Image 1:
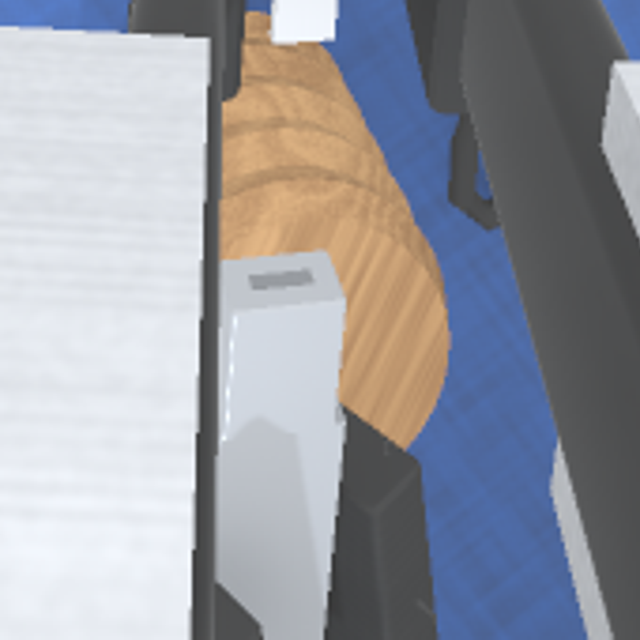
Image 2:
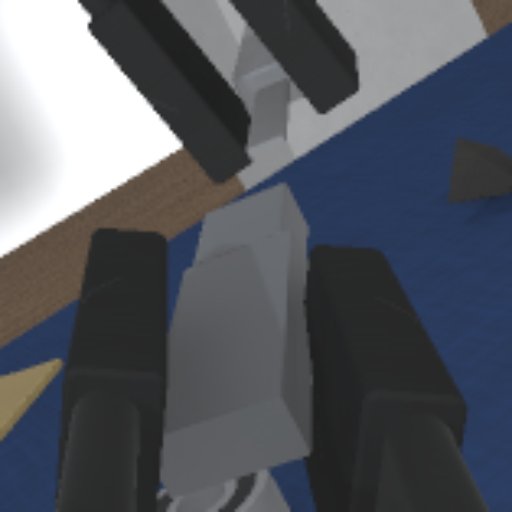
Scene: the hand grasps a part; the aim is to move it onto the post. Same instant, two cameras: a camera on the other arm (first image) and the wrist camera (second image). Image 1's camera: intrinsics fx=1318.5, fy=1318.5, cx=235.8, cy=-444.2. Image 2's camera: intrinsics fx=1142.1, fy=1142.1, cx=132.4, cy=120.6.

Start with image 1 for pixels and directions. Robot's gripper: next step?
It's lined up and straight, so guide it straight on.
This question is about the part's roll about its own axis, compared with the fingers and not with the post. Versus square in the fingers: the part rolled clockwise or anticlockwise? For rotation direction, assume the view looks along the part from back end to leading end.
Anticlockwise
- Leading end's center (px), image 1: (281, 279)
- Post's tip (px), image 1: (301, 37)
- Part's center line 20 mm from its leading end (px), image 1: (266, 444)
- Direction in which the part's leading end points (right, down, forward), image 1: [0.07, -0.97, -0.21]
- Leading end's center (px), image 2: (256, 220)
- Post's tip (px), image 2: (266, 146)
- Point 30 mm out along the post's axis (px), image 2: (255, 229)
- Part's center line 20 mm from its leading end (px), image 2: (246, 293)
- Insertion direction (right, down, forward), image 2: [0.15, -0.34, 0.93]
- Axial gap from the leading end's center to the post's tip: 0.0272 m
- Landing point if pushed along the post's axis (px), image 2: (265, 147)
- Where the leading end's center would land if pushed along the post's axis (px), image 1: (300, 37)
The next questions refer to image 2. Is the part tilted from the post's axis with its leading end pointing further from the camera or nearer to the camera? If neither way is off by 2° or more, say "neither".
neither
